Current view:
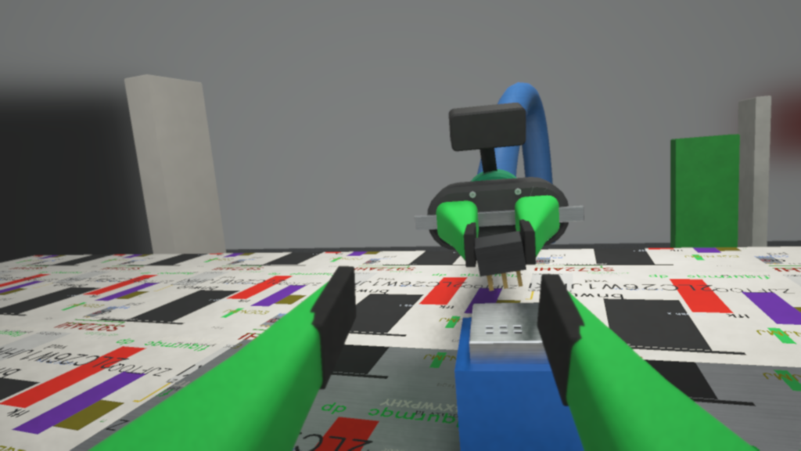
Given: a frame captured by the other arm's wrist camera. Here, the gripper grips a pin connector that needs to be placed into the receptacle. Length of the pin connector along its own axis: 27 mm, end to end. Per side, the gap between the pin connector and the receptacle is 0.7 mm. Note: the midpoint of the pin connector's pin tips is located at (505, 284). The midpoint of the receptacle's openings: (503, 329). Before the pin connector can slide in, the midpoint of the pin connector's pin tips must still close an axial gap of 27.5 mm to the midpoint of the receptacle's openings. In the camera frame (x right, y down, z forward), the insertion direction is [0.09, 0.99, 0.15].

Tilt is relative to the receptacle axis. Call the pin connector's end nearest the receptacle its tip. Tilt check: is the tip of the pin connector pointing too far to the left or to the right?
right
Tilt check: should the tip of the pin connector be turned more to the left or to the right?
left
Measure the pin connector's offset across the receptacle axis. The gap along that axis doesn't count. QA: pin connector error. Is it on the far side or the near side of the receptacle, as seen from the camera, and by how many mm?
Near side, 3 mm
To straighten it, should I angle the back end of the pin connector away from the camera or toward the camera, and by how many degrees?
Away from the camera, 8 degrees
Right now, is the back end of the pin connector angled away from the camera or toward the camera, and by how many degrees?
Toward the camera, 8 degrees
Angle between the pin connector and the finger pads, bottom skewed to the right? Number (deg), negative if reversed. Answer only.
7
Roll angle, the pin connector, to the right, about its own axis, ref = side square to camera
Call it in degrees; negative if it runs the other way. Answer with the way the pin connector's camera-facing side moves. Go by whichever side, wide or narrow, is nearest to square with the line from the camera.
-2
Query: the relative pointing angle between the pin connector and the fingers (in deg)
98°
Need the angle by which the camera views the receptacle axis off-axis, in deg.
68°
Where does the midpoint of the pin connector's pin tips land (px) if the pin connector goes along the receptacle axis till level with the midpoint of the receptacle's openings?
(508, 331)
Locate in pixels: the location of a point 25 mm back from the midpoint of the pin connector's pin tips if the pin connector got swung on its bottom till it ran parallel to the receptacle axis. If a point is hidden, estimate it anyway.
(503, 241)
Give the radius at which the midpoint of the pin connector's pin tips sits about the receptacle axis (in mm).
4 mm
